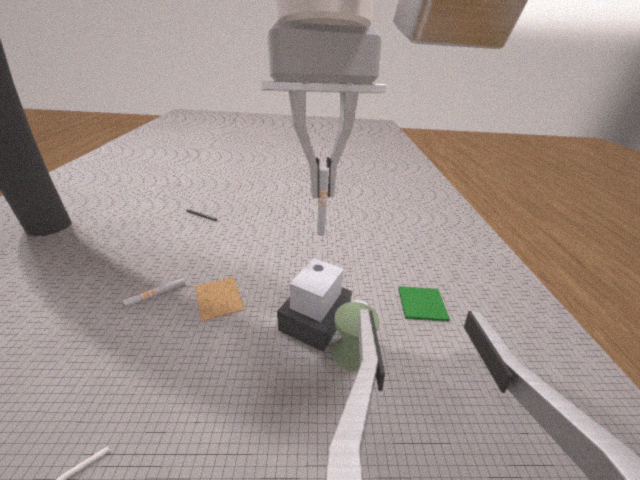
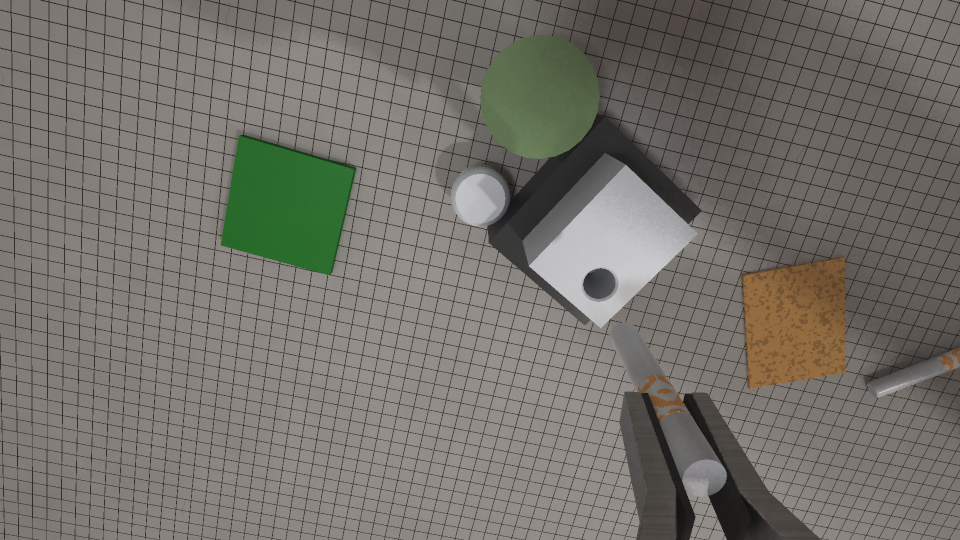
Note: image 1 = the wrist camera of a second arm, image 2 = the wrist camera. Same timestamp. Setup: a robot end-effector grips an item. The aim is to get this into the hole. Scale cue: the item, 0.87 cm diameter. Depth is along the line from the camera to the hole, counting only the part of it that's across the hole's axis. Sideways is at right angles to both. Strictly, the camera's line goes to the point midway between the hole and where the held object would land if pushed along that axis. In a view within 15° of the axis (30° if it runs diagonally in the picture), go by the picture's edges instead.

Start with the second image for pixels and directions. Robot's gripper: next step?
Move the item 1.5 mm to the right. Then push it straight in.
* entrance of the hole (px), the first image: (318, 267)
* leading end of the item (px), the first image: (320, 234)
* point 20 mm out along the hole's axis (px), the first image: (319, 253)
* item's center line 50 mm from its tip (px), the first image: (323, 188)
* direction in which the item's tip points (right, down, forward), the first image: [-0.05, 0.82, 0.57]
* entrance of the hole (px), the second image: (599, 284)
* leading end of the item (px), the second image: (623, 334)
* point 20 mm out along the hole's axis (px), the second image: (611, 303)
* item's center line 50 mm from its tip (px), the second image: (674, 424)
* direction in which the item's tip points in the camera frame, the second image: [0.00, -0.31, 0.95]
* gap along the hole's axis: 43.1 mm
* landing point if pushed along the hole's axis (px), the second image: (596, 287)
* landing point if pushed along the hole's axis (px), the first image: (319, 266)
